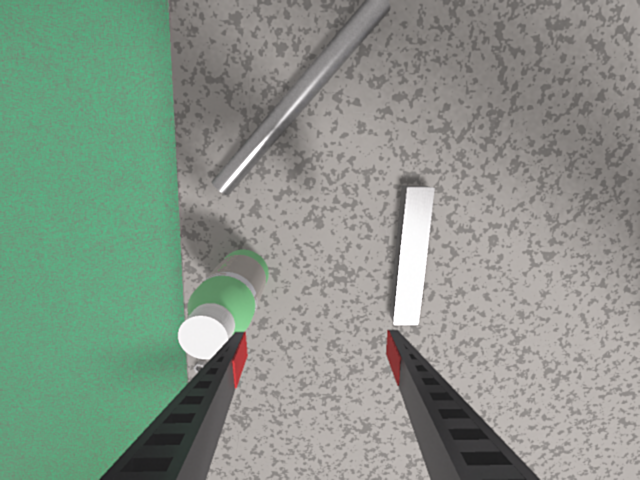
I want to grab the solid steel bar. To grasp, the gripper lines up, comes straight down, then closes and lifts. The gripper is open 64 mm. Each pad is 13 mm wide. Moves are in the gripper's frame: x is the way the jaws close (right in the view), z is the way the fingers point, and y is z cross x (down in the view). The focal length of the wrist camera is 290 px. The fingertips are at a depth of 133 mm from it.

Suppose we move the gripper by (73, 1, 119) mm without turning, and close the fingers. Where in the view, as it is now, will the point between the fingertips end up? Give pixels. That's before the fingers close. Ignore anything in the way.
(400, 258)

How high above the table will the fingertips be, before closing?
12 mm

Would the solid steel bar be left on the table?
No.

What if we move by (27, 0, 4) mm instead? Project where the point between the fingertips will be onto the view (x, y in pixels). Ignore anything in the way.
(374, 337)

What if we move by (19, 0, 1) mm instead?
(357, 341)
